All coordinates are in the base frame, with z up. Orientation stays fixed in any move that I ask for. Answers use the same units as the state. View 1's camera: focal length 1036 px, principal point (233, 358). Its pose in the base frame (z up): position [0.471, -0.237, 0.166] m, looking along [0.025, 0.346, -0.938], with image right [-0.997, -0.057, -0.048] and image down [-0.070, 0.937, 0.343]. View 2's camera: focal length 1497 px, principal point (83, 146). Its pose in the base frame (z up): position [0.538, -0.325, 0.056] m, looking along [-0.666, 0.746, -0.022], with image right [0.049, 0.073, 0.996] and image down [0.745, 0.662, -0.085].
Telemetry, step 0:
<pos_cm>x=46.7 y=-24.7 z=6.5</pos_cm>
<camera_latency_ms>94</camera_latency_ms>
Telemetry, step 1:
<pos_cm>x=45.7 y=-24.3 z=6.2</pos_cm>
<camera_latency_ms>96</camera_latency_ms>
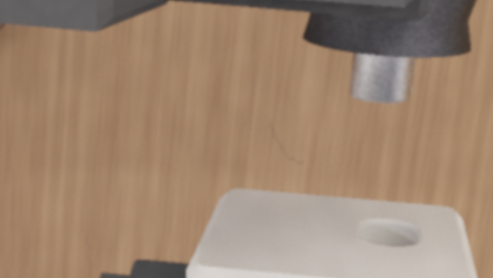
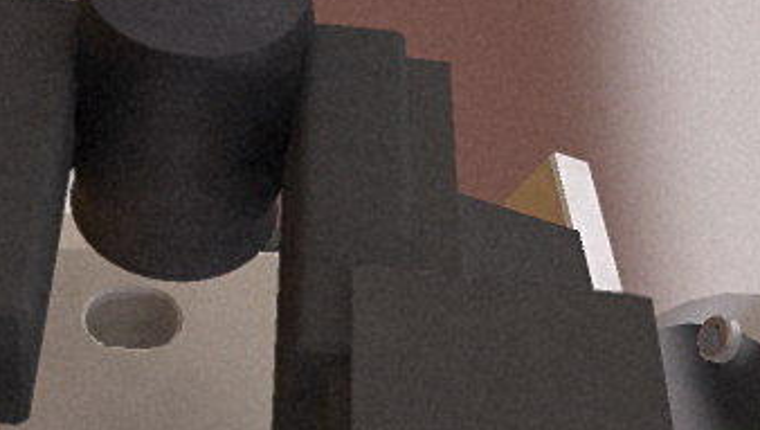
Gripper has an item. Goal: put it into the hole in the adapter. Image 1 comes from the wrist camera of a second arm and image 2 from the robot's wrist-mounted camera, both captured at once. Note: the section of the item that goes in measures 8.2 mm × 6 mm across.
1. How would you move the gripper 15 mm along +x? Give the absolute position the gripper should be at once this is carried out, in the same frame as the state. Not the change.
x=47.2 y=-24.3 z=6.2

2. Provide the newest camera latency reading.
96 ms

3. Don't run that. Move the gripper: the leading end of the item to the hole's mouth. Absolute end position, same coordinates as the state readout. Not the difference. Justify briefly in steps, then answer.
Now at x=45.7 y=-24.3 z=6.2
Move by x=-0.3 y=1.5 z=-0.4
x: 45.7 - 0.3 = 45.4
y: -24.3 + 1.5 = -22.8
z: 6.2 - 0.4 = 5.8
=> x=45.4 y=-22.8 z=5.8
